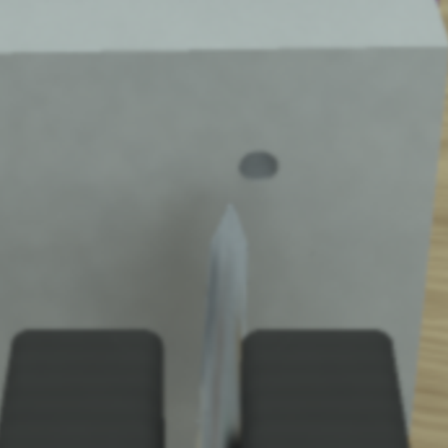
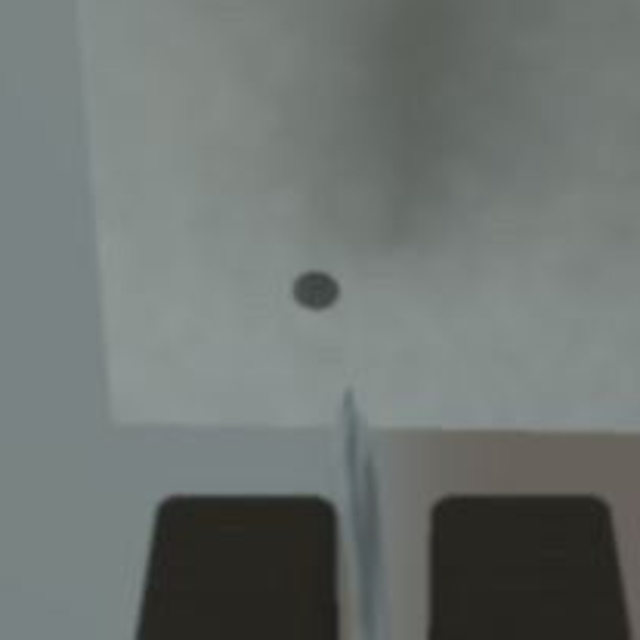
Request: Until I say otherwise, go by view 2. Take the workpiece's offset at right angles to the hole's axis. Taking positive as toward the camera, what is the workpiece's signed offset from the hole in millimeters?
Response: -2.7 mm
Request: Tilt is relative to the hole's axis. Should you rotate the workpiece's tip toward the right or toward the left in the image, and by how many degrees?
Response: Toward the right, 5°
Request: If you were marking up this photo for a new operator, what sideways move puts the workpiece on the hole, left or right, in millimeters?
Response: Left, 3.3 mm
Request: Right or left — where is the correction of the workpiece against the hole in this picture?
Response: Left
